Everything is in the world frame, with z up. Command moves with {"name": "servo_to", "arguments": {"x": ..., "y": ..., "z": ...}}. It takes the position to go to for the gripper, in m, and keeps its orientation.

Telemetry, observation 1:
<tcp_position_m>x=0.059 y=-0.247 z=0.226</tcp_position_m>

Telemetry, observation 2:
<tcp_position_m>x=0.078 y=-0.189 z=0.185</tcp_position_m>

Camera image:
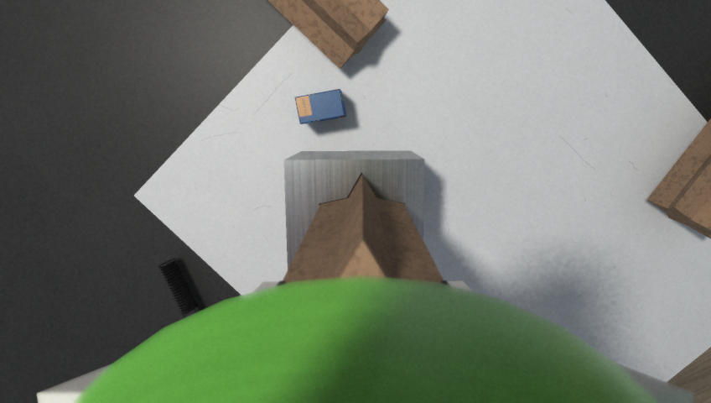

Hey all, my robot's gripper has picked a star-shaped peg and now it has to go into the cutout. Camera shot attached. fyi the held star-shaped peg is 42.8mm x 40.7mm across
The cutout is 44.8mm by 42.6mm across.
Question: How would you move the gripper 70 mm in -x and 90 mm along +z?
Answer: {"name": "servo_to", "arguments": {"x": 0.008, "y": -0.189, "z": 0.275}}
